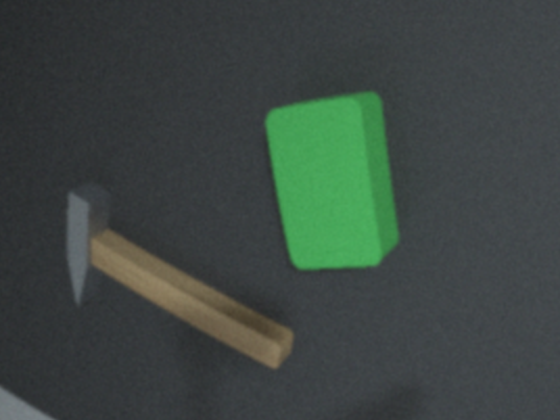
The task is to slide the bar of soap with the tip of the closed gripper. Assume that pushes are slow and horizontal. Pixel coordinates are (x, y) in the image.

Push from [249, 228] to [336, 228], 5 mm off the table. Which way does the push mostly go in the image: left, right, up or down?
right

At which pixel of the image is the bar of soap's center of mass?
[332, 181]

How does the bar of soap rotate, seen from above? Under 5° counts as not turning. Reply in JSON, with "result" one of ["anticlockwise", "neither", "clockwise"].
{"result": "anticlockwise"}
